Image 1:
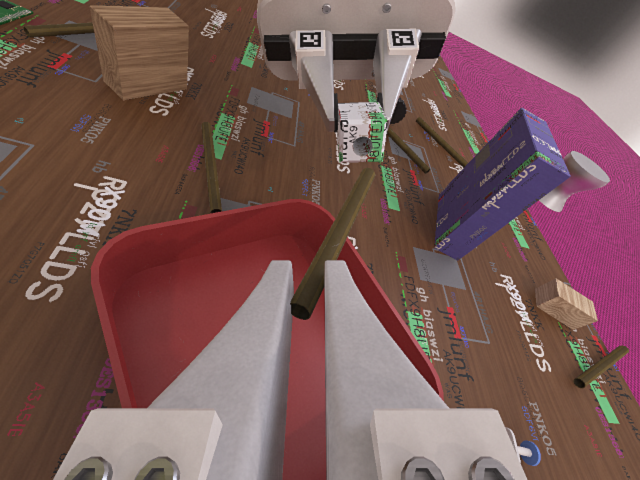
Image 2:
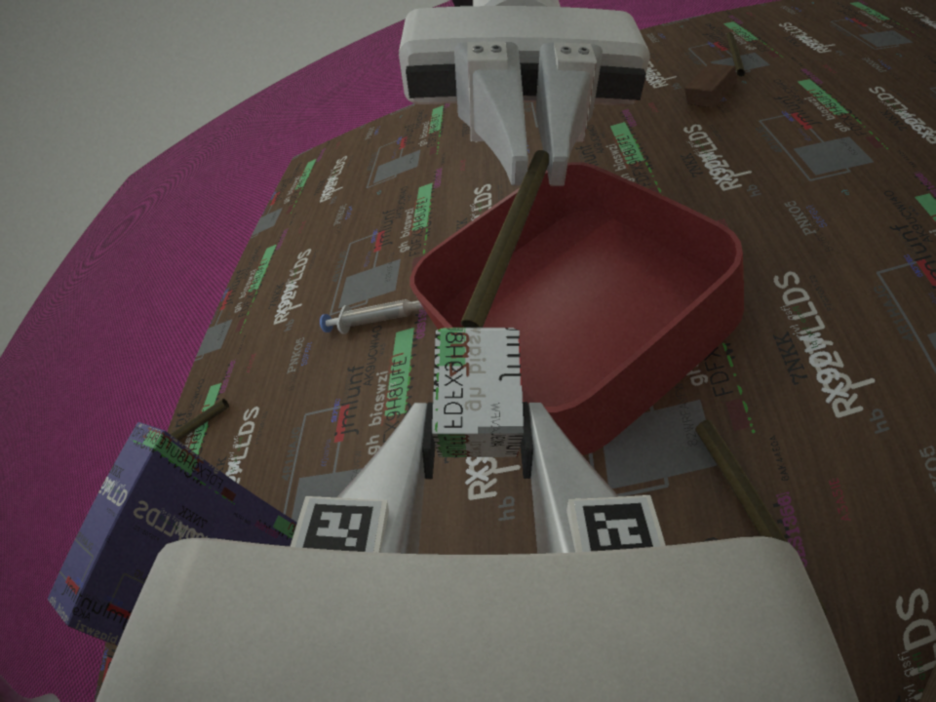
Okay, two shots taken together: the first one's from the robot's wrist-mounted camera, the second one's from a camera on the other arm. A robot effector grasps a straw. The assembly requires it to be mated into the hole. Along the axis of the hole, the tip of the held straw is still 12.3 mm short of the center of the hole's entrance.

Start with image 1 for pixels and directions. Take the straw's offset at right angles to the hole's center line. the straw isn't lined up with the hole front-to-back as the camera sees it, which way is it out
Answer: back, away from the camera
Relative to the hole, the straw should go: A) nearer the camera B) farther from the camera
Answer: A
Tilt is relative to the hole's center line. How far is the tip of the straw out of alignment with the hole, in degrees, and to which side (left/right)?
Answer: 19.1 degrees, right
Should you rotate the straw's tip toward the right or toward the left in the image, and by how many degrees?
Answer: Toward the left, 19.1°
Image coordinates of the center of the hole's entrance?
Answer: (362, 146)
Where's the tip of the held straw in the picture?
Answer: (368, 174)
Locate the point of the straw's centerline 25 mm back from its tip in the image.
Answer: (354, 200)
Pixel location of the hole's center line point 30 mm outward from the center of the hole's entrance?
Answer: (370, 174)
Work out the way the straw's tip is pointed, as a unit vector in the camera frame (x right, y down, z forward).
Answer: [0.34, -0.61, 0.72]
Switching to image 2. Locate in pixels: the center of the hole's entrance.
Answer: (477, 346)
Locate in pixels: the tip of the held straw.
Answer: (471, 326)
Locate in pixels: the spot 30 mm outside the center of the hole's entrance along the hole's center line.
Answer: (477, 264)
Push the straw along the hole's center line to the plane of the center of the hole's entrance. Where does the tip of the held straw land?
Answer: (471, 360)
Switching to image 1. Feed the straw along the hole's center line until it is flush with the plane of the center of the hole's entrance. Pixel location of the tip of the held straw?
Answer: (365, 163)
